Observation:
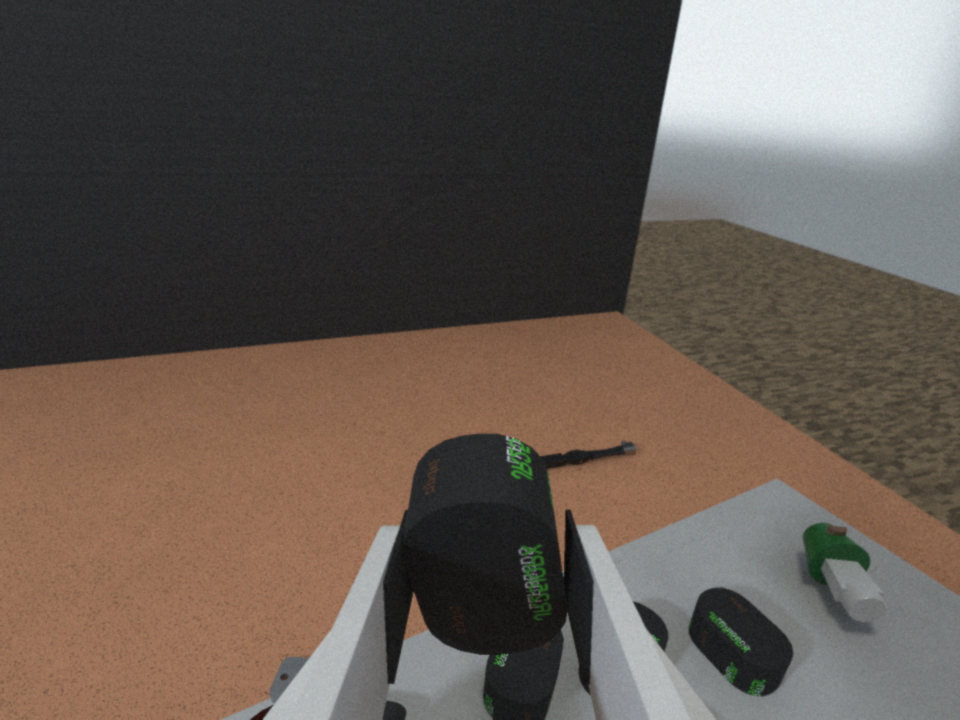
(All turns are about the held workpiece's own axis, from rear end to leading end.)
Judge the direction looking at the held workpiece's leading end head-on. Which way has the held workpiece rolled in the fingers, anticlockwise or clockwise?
Clockwise
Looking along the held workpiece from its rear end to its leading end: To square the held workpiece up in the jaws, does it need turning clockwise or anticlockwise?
Clockwise
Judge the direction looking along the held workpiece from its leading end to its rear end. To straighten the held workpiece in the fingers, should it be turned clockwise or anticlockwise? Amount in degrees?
8.7° anticlockwise
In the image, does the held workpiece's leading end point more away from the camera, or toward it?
Away
